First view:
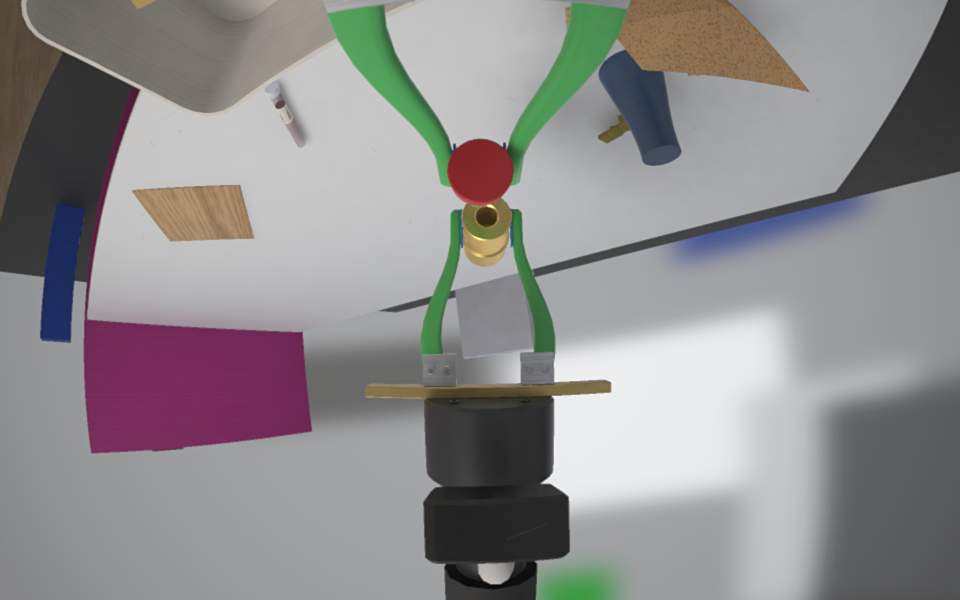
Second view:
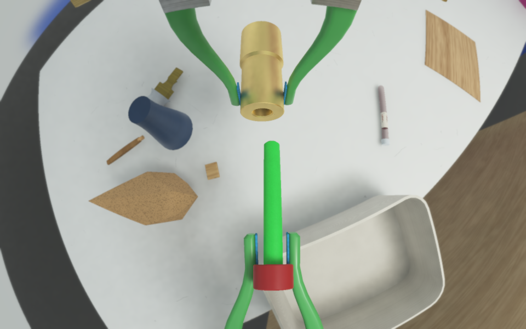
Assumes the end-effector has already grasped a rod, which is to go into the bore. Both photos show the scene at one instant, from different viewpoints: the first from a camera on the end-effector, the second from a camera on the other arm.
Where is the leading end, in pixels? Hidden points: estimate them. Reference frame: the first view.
(476, 197)
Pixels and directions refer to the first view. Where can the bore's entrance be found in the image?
(486, 216)
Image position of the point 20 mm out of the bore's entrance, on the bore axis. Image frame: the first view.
(487, 202)
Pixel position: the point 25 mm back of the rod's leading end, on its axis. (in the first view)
(477, 191)
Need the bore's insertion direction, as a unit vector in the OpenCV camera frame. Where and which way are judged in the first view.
[-0.01, 0.12, 0.99]
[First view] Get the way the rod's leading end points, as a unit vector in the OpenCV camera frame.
[-0.03, -0.15, 0.99]
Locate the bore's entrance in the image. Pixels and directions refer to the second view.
(262, 113)
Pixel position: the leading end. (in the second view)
(271, 143)
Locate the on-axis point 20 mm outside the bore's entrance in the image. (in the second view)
(262, 145)
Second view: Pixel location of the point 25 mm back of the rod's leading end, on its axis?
(272, 184)
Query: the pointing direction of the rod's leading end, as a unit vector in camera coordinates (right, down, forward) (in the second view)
[0.00, -0.89, 0.47]
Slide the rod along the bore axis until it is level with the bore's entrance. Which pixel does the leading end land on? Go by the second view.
(270, 115)
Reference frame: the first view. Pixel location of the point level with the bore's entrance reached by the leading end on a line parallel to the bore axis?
(476, 209)
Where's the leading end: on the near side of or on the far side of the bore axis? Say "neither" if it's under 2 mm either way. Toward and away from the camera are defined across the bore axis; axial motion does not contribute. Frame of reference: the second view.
far side
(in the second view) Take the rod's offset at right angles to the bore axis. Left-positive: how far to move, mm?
5 mm
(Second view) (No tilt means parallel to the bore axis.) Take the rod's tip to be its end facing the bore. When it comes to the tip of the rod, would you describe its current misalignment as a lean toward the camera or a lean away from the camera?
Away
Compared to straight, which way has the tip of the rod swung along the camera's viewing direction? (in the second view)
Away from the camera
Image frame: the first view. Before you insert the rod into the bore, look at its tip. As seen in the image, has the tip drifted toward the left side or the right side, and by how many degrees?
The left side, 2 degrees
